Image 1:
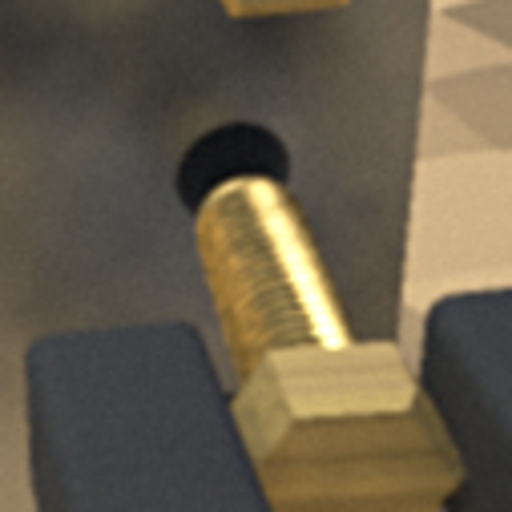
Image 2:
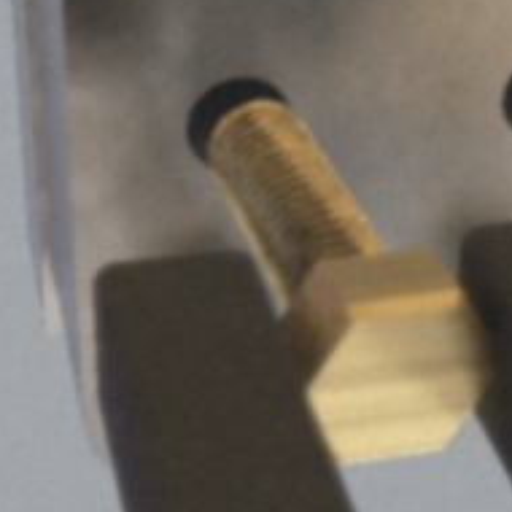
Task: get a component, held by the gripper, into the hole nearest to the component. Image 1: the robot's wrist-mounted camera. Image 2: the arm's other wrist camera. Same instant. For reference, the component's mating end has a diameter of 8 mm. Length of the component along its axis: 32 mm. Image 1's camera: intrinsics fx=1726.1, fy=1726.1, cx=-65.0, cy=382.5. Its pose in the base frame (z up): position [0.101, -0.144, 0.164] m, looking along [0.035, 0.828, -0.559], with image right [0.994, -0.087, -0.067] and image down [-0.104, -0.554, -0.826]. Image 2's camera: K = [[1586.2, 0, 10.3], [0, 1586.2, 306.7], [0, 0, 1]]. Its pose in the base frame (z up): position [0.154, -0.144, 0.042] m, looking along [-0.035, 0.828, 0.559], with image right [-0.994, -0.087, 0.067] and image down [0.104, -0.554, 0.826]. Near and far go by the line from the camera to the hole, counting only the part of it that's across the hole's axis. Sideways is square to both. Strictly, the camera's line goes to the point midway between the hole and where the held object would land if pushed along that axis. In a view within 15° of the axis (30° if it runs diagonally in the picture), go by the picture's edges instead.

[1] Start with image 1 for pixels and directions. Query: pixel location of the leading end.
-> [248, 224]

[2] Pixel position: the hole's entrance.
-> [233, 175]

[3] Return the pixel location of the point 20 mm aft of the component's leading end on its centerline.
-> [303, 375]

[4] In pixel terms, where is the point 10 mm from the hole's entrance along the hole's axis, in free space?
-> [266, 239]

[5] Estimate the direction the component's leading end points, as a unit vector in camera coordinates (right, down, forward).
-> [-0.02, -0.55, 0.83]

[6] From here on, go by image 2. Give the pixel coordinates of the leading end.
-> [255, 144]

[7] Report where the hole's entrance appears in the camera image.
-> [238, 125]

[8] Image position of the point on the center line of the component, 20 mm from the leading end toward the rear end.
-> [336, 281]

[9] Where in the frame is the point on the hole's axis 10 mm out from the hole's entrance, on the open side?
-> [265, 185]

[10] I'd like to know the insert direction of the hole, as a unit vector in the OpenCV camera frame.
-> [-0.09, -0.55, 0.83]

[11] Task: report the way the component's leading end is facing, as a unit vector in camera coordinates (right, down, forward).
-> [-0.15, -0.55, 0.82]

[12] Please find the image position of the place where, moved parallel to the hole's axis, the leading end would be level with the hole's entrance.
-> [240, 112]

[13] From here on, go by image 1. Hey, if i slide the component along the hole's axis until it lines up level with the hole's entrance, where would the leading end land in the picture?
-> [231, 189]

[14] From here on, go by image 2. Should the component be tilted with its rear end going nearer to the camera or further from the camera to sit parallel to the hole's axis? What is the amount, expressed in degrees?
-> 2° nearer

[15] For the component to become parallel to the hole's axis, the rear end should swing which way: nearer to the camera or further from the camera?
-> nearer

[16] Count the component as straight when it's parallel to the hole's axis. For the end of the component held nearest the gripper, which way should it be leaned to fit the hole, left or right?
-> left

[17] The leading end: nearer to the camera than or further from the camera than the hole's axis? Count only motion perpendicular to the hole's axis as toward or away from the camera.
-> nearer

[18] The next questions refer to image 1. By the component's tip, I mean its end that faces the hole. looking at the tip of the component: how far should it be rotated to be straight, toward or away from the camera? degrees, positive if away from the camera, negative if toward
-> -2°

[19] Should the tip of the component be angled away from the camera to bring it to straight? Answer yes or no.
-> no
